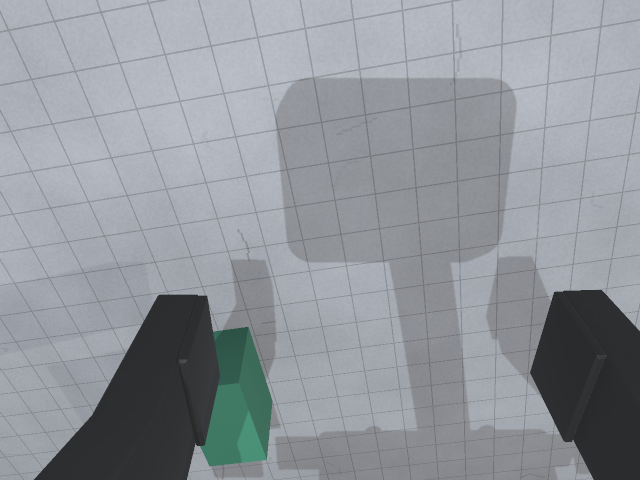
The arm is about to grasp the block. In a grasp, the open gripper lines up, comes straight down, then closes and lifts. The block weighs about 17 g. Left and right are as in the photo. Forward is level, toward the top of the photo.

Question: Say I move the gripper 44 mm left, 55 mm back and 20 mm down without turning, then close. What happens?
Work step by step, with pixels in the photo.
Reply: Open fingertips: (98, 429) and (325, 427)
Their height above the table: 33 mm
Way in: clear.
Between the pads: nothing. They close 8 mm short of it.
Answer: The fingers miss it, and close on air.

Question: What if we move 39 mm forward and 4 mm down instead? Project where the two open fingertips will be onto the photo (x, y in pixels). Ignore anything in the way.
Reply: (193, 152) and (584, 147)
